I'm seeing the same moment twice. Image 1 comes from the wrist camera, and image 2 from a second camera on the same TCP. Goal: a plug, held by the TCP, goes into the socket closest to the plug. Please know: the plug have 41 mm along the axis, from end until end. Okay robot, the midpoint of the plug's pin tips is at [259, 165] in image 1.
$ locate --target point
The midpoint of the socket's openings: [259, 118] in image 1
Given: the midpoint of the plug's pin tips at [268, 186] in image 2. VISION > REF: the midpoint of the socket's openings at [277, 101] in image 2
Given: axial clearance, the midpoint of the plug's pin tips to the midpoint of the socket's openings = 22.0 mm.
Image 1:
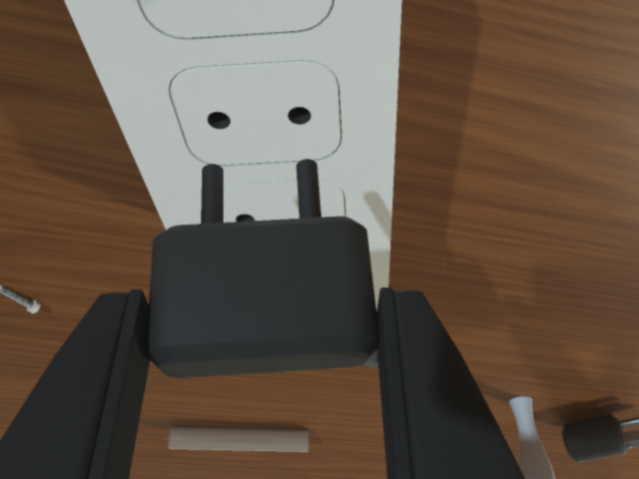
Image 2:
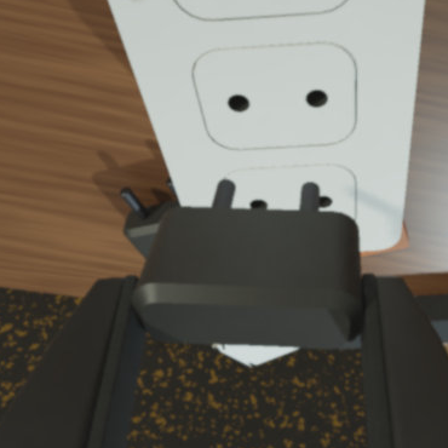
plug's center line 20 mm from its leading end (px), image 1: [262, 255]
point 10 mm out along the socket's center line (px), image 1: [256, 148]
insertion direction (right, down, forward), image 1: [-0.01, -0.80, 0.60]
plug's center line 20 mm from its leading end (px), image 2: [259, 245]
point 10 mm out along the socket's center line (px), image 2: [276, 128]
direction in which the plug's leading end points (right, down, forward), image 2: [0.05, -0.64, 0.77]
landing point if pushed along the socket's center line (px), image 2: [271, 123]
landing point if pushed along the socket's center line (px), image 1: [264, 94]
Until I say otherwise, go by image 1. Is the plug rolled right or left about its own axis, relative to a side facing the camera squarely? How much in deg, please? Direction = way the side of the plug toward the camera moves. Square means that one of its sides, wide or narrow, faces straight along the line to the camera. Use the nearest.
4 degrees left
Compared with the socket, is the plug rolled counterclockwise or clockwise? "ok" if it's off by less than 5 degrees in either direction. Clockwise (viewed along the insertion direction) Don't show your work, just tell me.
ok
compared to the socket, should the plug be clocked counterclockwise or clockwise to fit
counterclockwise
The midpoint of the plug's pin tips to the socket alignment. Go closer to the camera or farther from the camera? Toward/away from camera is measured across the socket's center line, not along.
farther
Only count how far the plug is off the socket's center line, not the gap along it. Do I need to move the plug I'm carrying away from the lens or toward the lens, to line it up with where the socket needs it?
I need to move it away from the lens.
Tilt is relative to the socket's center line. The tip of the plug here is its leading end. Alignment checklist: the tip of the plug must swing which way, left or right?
right
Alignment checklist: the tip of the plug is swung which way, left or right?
left
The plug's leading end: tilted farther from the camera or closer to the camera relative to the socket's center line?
closer
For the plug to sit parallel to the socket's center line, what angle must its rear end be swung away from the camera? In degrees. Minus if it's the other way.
-10
